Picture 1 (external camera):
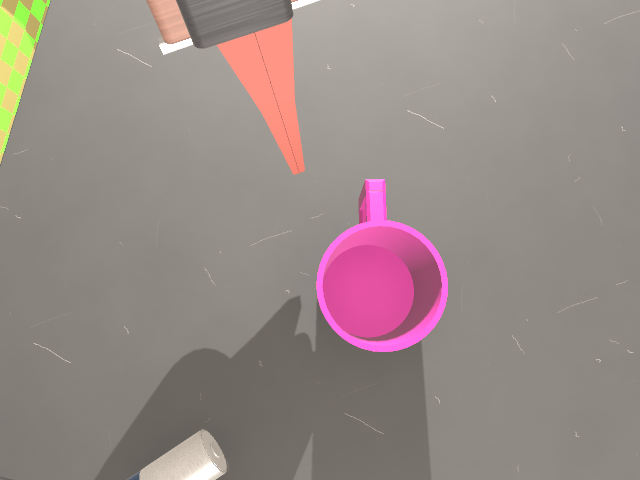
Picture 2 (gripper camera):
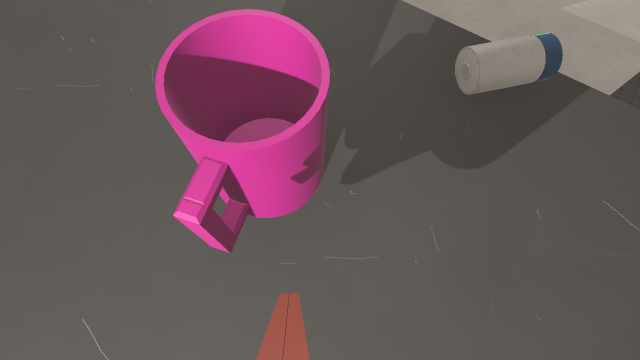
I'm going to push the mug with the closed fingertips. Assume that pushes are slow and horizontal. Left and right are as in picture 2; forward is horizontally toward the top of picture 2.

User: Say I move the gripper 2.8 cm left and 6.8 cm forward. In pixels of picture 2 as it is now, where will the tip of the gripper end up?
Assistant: (239, 156)

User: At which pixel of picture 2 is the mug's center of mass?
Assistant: (255, 143)

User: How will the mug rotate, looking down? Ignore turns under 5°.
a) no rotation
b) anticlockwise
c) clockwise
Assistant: c

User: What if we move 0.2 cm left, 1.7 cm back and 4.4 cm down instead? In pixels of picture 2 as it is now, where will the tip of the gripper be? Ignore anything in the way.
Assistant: (289, 336)

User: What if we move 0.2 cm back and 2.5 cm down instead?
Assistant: (292, 304)

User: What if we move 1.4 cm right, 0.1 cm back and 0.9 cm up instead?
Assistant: (321, 297)
